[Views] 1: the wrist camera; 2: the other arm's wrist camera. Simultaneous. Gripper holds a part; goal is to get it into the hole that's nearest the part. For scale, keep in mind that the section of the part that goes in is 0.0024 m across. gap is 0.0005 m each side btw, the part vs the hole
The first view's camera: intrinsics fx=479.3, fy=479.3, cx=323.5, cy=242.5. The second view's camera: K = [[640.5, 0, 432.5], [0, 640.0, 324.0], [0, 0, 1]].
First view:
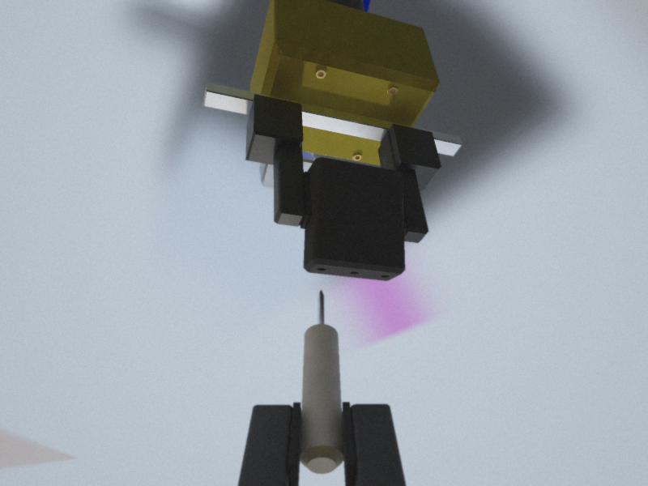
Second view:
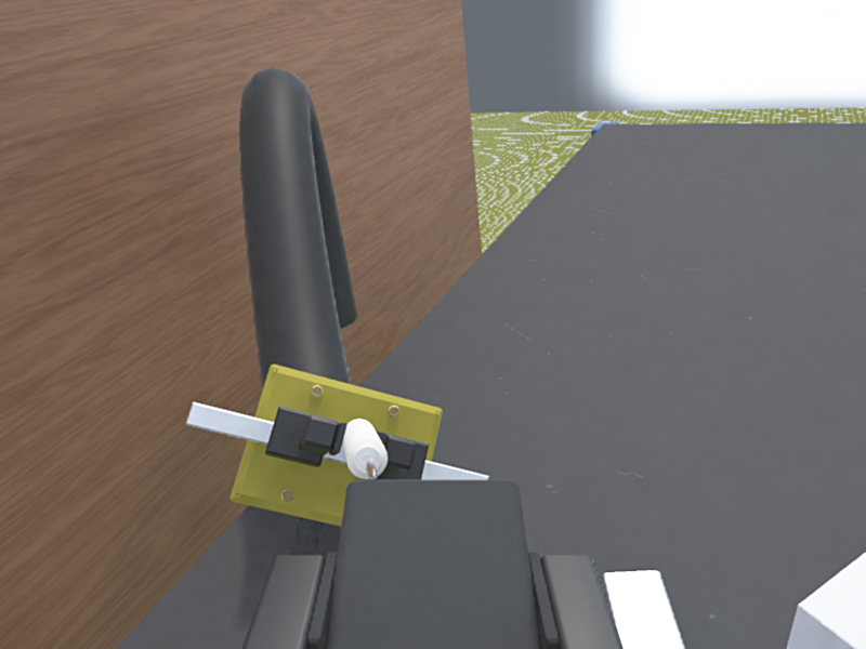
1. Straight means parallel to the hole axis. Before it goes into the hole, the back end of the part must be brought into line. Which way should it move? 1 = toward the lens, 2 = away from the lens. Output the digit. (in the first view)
2
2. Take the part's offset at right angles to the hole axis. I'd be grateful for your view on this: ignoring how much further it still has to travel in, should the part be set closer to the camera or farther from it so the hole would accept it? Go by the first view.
farther
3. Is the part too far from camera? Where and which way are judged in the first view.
No
